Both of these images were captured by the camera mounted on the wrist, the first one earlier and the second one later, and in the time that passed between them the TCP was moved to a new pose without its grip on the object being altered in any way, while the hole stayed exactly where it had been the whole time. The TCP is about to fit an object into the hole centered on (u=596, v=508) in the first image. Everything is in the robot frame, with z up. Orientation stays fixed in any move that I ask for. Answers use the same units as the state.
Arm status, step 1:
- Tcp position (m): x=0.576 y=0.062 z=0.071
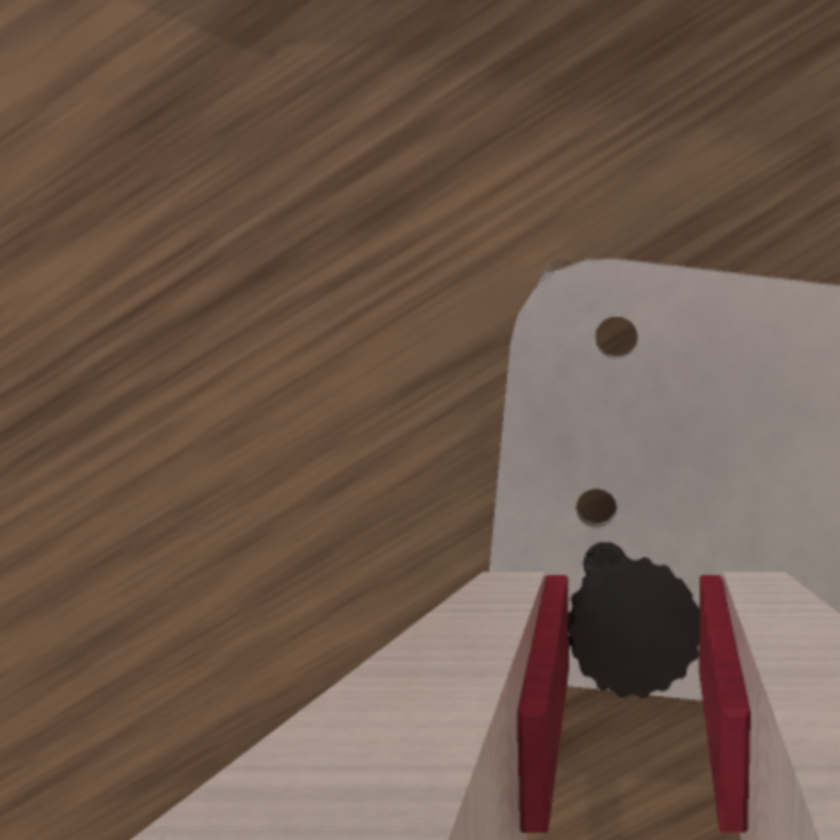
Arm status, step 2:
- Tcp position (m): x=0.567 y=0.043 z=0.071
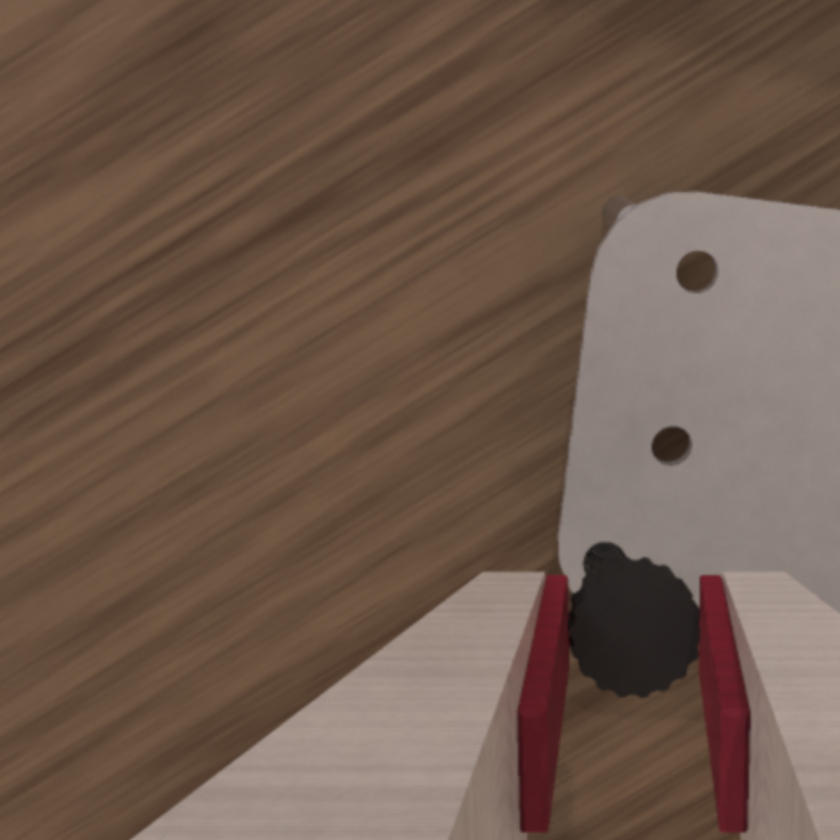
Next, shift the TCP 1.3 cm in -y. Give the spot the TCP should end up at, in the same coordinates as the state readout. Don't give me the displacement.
x=0.567 y=0.030 z=0.071
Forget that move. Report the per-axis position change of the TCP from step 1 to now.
x=-0.009 y=-0.019 z=0.000
